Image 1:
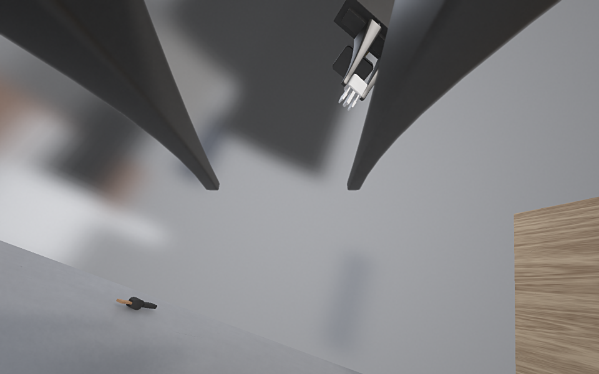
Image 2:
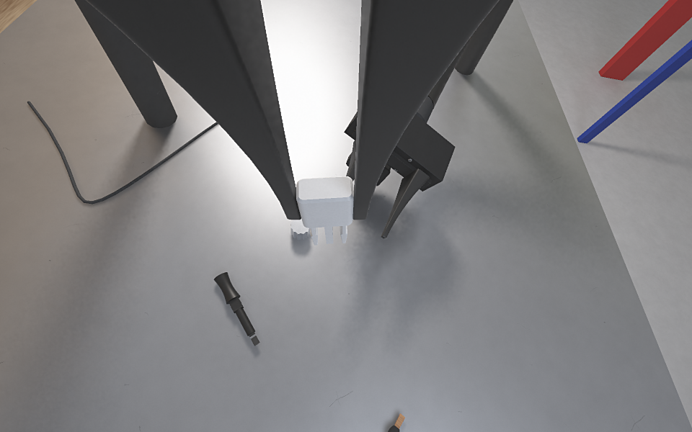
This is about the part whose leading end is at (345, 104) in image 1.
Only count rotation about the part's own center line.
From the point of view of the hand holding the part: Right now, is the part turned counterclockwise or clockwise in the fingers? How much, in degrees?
Counterclockwise, 4°
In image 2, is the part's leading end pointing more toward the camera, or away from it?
Away
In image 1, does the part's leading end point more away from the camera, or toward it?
Toward
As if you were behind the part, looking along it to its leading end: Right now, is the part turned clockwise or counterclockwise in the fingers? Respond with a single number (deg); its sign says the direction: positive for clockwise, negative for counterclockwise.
-4
